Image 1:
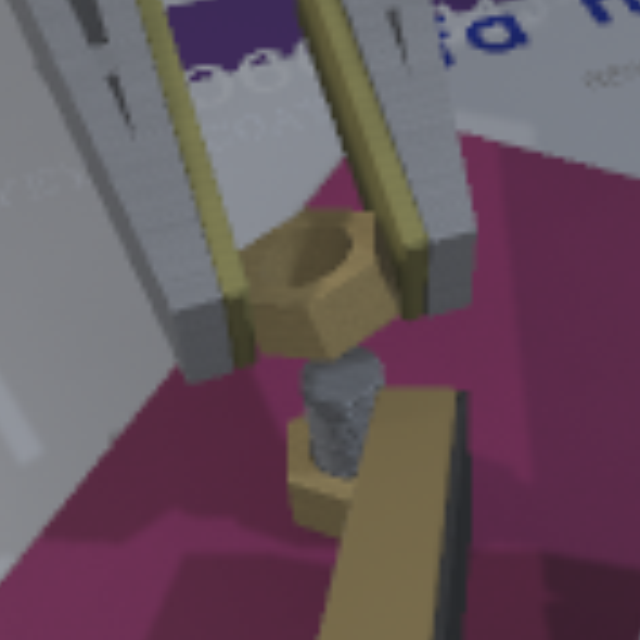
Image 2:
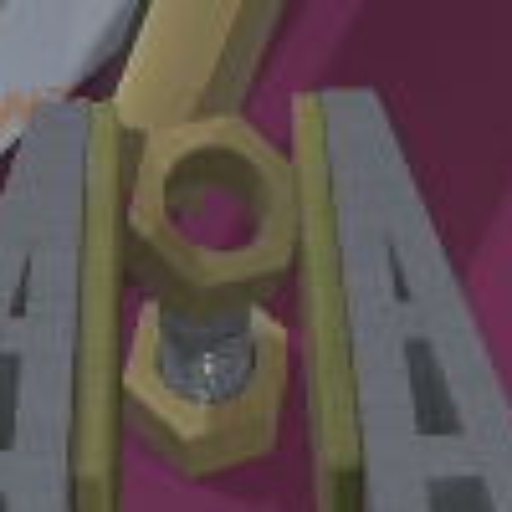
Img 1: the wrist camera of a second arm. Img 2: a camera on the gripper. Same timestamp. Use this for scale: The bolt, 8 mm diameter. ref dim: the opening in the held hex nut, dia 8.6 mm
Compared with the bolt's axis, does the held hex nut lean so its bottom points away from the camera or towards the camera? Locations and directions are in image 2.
Away
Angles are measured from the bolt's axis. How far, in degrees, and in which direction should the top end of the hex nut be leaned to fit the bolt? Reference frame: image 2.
11.2° to the left
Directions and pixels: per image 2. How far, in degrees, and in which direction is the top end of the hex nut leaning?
11.2° to the right
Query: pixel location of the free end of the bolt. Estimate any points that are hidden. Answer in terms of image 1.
[340, 371]
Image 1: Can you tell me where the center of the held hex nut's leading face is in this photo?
[331, 311]
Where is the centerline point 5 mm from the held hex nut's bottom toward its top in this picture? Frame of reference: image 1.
[313, 270]
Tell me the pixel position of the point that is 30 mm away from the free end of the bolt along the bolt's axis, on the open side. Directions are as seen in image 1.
[302, 125]
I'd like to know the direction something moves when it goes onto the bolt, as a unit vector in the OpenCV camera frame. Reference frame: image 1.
[0.02, 0.76, 0.64]
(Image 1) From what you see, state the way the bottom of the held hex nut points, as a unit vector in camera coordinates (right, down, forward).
[0.25, 0.78, 0.57]
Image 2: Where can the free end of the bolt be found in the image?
[203, 289]
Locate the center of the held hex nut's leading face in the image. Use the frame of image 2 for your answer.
[201, 235]
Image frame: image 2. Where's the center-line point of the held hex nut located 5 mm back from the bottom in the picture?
[212, 208]
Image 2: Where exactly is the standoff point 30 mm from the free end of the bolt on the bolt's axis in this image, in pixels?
[195, 65]
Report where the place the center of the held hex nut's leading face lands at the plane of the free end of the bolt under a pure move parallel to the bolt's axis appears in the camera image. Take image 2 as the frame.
[203, 290]
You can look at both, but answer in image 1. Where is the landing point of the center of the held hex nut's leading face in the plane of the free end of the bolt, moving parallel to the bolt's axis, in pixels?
[340, 370]
